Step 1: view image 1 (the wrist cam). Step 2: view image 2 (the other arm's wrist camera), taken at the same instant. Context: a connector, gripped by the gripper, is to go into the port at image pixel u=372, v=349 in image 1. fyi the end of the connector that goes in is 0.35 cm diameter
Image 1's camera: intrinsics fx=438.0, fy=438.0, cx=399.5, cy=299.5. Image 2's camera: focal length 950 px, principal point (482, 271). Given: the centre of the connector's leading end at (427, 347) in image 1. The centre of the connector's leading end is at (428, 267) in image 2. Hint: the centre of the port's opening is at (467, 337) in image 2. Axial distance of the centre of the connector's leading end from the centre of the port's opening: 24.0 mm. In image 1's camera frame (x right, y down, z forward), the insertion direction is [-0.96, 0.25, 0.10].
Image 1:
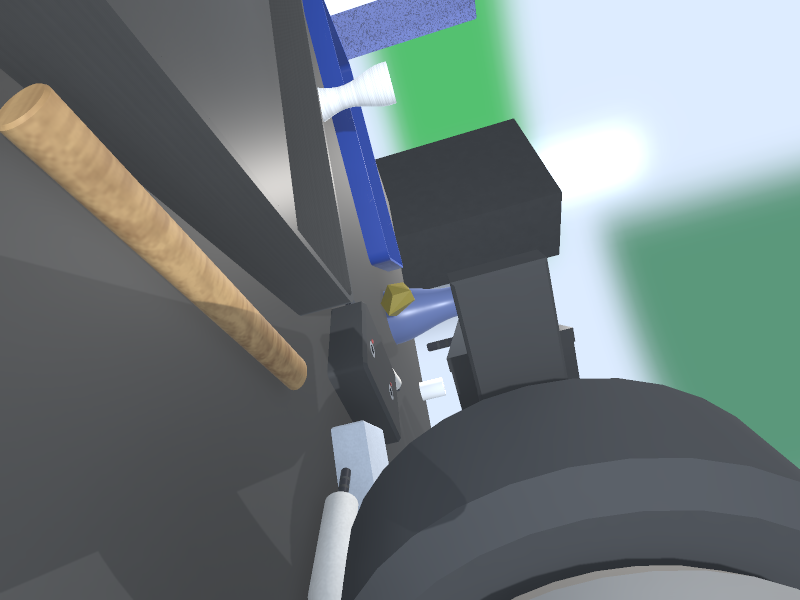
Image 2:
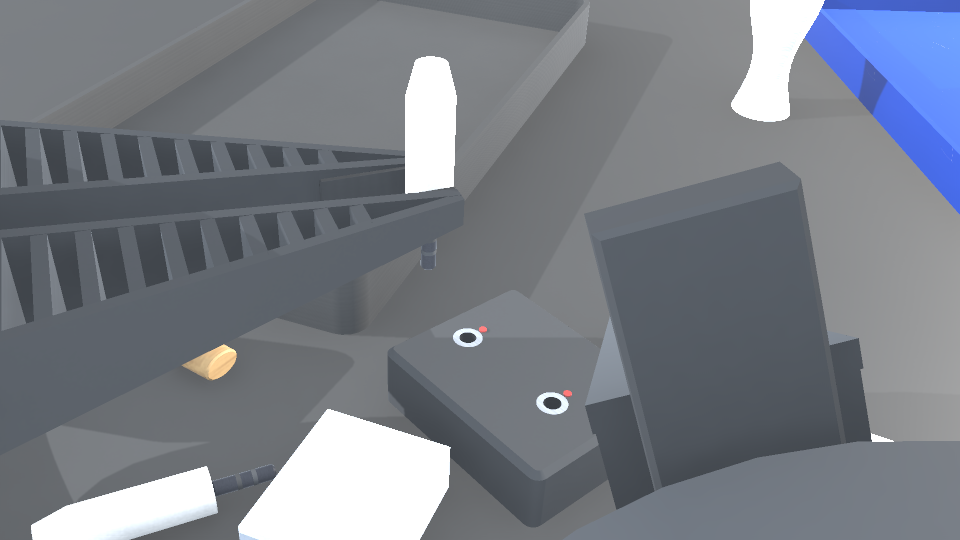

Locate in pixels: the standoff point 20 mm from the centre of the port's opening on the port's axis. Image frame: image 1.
(416, 338)
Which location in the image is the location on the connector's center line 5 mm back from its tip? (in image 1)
(439, 344)
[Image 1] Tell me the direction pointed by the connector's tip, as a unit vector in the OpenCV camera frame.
[-0.96, 0.25, 0.10]
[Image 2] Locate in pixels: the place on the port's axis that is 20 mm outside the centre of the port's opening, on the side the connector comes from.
(471, 271)
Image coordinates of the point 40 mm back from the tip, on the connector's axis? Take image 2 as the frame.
(430, 107)
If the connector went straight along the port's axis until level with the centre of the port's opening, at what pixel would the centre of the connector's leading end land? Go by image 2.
(426, 347)
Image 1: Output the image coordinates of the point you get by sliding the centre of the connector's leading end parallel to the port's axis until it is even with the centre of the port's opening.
(371, 361)
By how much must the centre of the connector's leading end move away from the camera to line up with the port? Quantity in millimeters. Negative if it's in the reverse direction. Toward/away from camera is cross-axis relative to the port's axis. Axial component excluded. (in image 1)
9.7
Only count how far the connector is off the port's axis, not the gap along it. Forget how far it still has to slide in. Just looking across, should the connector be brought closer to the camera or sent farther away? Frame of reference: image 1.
farther away
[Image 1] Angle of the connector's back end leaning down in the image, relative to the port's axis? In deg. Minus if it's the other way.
0
